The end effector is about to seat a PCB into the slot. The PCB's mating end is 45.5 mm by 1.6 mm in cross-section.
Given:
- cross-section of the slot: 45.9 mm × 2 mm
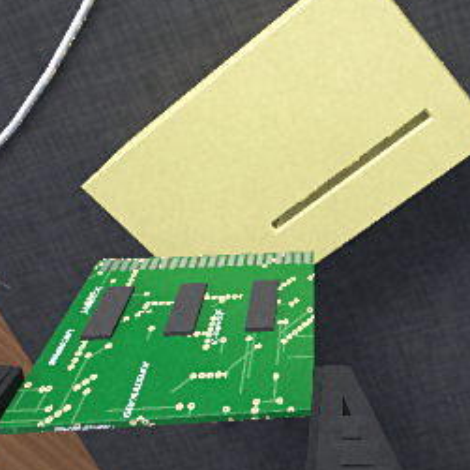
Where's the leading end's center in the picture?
x=208, y=258
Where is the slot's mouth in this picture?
x=348, y=173
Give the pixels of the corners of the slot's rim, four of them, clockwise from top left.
x=270, y=225, x=425, y=111, x=430, y=118, x=275, y=231
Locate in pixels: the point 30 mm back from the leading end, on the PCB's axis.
x=171, y=377
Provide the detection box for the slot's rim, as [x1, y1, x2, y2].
[270, 111, 430, 231]
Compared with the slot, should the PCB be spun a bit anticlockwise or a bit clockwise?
anticlockwise
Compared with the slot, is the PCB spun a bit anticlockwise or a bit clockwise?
clockwise
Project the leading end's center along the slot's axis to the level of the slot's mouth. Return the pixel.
x=221, y=228
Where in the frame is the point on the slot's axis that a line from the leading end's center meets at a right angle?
x=347, y=199
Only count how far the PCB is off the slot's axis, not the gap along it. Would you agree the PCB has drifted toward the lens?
No
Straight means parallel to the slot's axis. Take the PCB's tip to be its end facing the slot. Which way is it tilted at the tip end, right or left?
left
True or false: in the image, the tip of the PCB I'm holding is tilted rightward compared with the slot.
False
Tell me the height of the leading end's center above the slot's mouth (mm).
11 mm
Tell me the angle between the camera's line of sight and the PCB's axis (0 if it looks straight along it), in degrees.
38°
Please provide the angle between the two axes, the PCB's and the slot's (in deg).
4°
